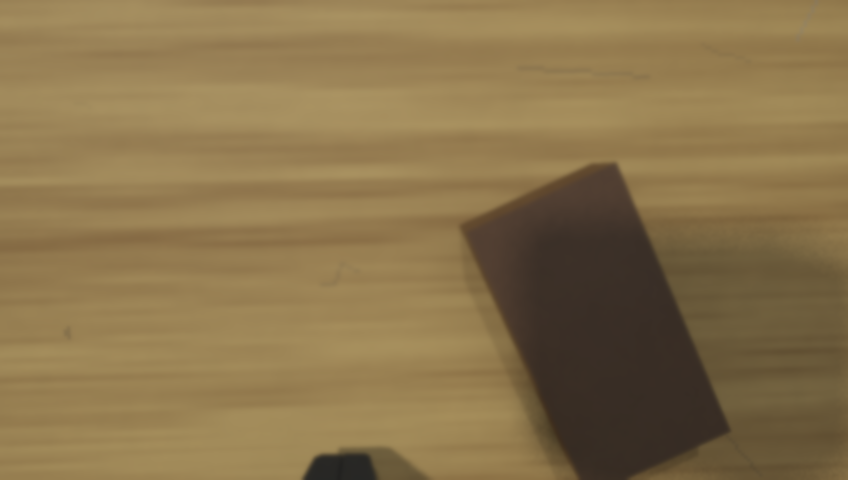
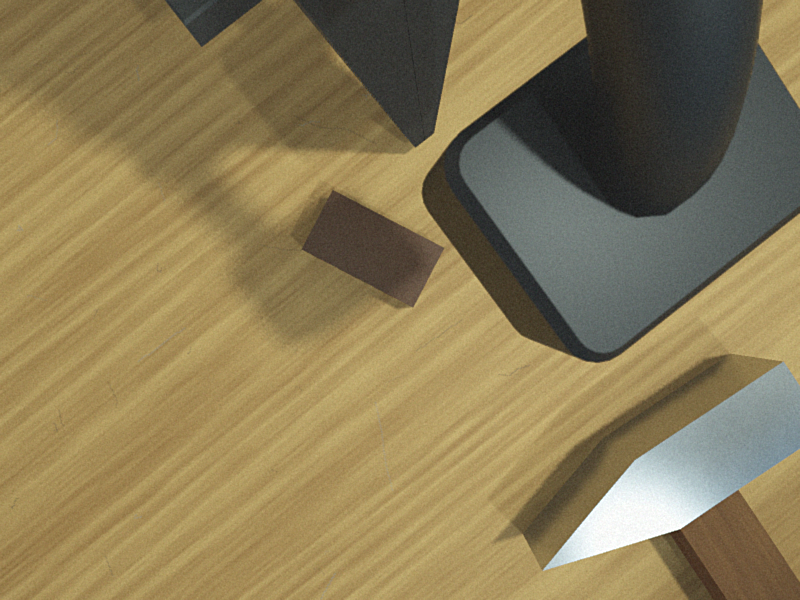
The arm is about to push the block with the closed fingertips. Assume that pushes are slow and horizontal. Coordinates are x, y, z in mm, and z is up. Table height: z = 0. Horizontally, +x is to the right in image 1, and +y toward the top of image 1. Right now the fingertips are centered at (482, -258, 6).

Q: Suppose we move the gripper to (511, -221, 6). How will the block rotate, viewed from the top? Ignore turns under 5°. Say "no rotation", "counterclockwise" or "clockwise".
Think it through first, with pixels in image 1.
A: The push goes from (343, 466) to (532, 225).
In image 1, it goes mostly up.
The center of mass is at (589, 324).
The push's line passes left of the center of mass.
Pushing up, left of the center of mass, turns it clockwise.
Answer: clockwise
